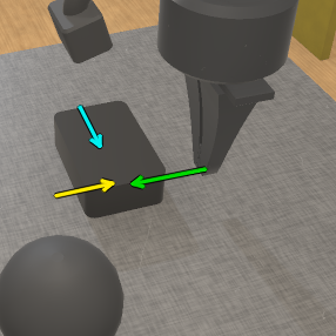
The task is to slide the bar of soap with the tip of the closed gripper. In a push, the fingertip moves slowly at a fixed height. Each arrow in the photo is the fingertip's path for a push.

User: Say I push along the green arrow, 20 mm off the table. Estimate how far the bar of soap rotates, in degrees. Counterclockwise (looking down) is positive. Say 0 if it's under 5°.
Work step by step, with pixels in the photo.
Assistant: The push goes from (205, 169) to (132, 183).
In the photo, it goes mostly left.
The center of mass is at (106, 155). Projected to the push's height, it's at (106, 148).
The push's line passes below the center of mass.
Pushing left, below the center of mass, turns it clockwise.
Answer: -24
